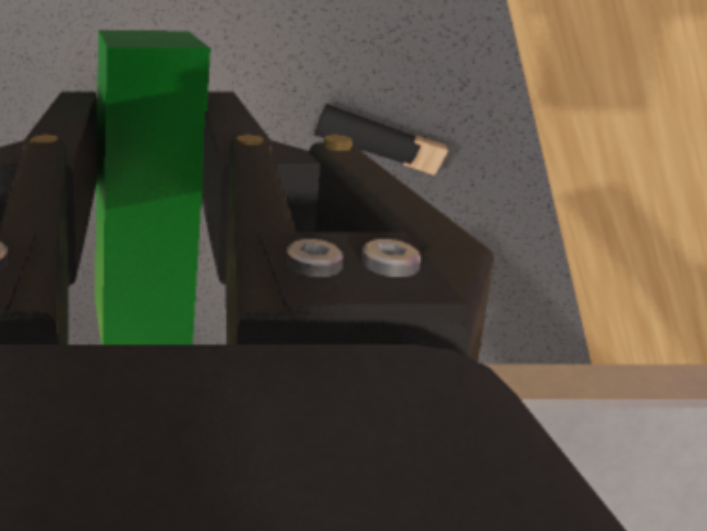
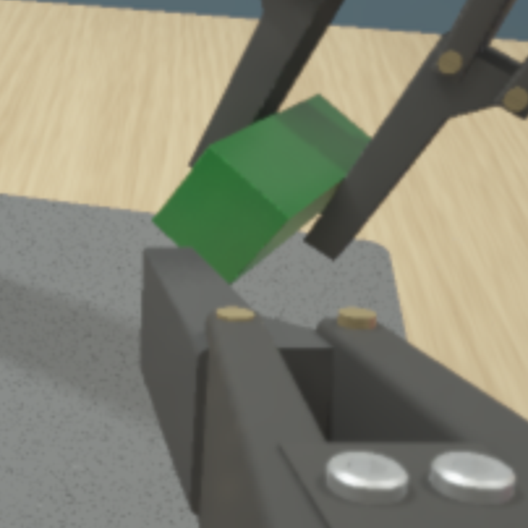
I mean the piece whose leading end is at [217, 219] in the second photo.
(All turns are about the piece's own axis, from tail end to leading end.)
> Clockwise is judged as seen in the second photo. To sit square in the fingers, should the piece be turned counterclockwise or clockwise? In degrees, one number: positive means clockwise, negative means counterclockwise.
-9
